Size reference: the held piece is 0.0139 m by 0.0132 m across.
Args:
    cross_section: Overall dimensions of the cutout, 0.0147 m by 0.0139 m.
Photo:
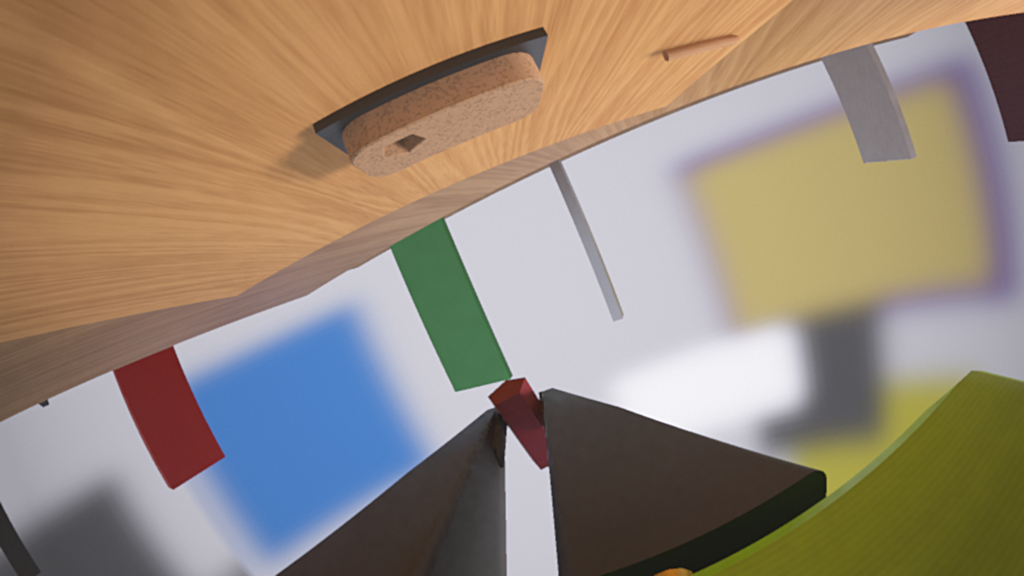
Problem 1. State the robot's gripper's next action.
Tilt the held piece's back end 7.5° to the left and 6.2° toward the viewer, pivoting on its tip. Shift the held piece 1.0 mm away from the viewer. Then push it straight in.
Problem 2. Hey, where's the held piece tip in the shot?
(506, 390)
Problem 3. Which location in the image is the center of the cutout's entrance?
(403, 146)
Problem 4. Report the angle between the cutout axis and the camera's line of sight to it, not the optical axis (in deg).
69.4°
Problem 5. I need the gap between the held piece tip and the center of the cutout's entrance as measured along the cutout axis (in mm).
83.4 mm
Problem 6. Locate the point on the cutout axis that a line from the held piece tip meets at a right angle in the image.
(507, 388)
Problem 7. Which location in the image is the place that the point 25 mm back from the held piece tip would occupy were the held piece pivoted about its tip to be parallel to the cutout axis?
(536, 452)
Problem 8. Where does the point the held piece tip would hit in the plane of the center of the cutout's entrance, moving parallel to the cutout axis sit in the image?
(401, 145)
